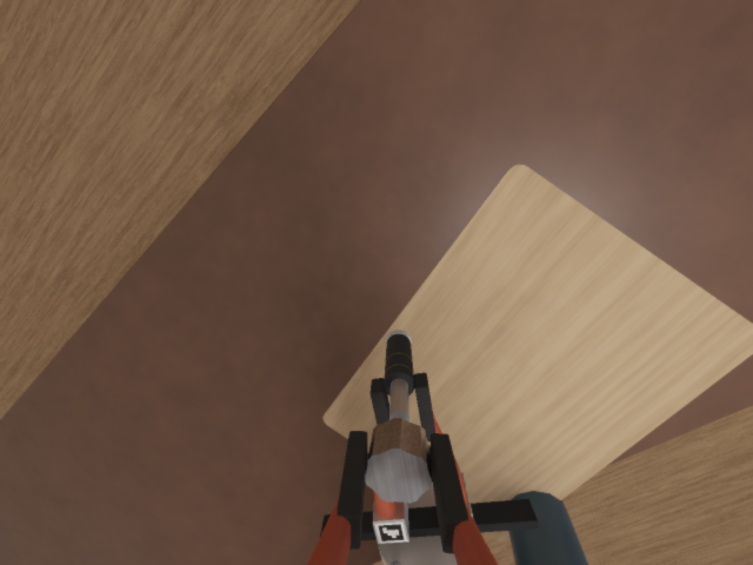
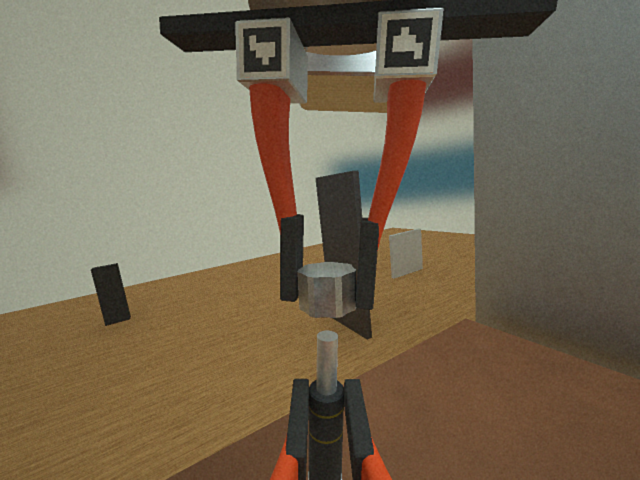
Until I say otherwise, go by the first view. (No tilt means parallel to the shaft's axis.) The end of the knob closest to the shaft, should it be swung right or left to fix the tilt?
It should be swung left.
